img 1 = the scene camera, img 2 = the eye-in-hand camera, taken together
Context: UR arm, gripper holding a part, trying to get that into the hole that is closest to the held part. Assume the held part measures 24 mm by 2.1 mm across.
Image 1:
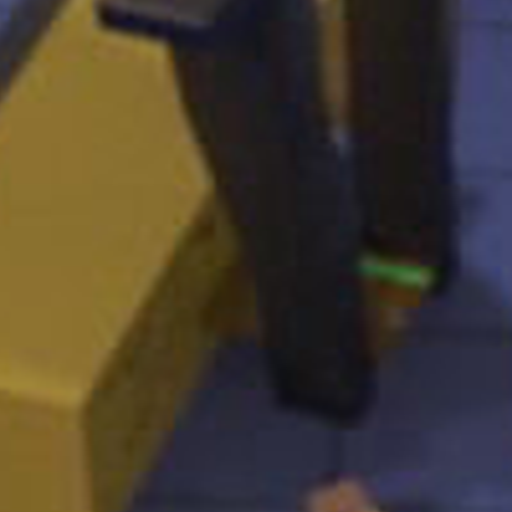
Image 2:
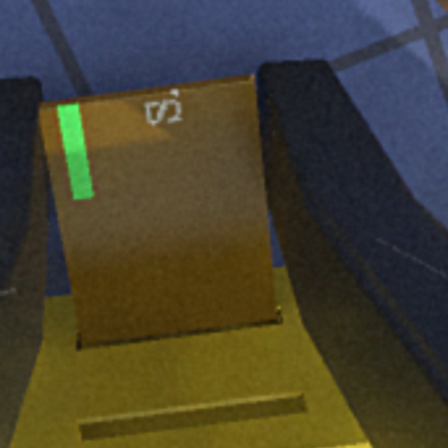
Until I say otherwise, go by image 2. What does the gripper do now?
It's lined up and straight, so slide it straight in.
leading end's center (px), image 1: (228,277)
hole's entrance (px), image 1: (227,277)
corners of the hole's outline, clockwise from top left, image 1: (254,224), (255,236), (200,331), (199,319)
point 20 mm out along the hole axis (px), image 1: (341,303)
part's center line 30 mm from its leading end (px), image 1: (399,315)
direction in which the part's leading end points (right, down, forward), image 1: [-0.96, -0.22, 0.19]
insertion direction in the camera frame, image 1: [-0.96, -0.22, 0.19]
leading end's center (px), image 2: (178,327)
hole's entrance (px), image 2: (178,328)
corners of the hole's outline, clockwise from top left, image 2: (79,334), (277,309), (280,322), (79,348)
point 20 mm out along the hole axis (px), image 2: (159,186)
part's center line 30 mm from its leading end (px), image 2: (147,107)
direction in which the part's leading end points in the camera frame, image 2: [0.13, 0.91, 0.39]
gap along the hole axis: 0.2 mm
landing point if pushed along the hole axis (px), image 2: (178,328)
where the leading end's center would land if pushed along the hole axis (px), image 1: (227,276)
